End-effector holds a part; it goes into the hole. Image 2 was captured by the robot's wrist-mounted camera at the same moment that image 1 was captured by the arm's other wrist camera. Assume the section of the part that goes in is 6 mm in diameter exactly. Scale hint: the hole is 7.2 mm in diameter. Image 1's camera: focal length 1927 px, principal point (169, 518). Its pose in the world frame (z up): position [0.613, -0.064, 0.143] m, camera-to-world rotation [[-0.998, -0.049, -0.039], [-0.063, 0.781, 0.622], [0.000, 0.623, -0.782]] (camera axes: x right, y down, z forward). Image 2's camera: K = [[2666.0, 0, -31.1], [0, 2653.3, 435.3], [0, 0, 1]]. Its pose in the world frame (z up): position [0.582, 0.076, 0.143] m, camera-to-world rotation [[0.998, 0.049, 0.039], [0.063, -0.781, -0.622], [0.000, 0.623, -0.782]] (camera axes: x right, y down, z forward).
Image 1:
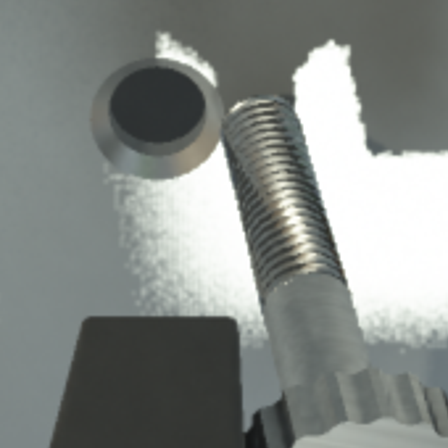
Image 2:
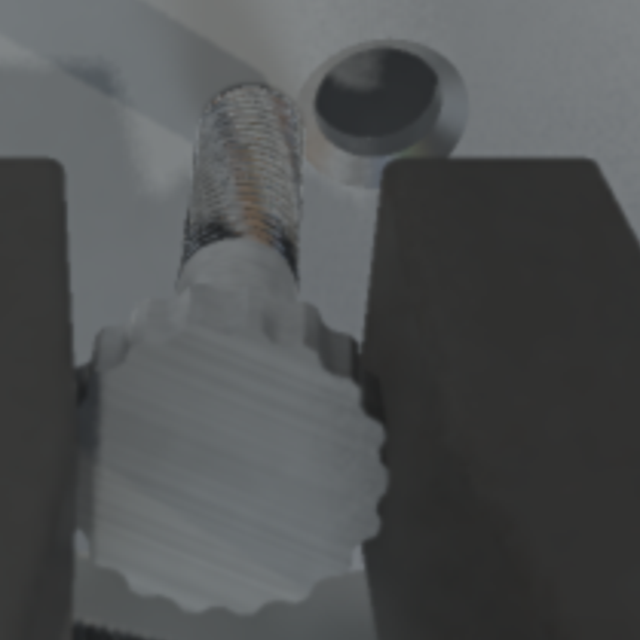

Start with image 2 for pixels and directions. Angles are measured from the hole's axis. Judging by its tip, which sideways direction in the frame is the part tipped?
Right
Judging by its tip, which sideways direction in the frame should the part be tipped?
Left
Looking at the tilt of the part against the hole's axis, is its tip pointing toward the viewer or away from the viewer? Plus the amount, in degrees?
Away, 10°
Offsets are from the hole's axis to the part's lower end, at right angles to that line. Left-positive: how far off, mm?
7.1 mm
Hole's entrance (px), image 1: (157, 120)
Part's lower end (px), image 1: (259, 127)
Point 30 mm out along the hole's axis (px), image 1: (155, 351)
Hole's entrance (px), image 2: (380, 115)
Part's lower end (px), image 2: (251, 134)
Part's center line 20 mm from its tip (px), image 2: (236, 296)
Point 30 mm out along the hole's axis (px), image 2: (458, 455)
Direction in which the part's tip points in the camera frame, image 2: [0.13, -0.49, 0.86]
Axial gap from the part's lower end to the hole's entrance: 1.6 mm
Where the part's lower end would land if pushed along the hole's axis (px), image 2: (248, 119)
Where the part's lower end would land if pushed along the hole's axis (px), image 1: (259, 117)
